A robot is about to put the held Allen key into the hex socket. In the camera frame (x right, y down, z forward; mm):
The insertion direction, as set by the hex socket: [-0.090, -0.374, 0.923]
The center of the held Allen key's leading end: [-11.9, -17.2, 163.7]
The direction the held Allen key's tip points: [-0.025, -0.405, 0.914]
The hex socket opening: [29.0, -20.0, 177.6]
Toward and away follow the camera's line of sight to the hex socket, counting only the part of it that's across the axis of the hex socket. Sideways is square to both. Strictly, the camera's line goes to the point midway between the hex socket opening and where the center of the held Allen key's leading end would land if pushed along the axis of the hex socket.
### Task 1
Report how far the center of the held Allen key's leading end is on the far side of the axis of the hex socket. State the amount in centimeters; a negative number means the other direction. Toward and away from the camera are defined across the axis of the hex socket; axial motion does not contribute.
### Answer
-2.11

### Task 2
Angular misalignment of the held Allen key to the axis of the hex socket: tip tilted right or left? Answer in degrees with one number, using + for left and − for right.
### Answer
-4

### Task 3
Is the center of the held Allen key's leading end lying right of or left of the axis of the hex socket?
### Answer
Left
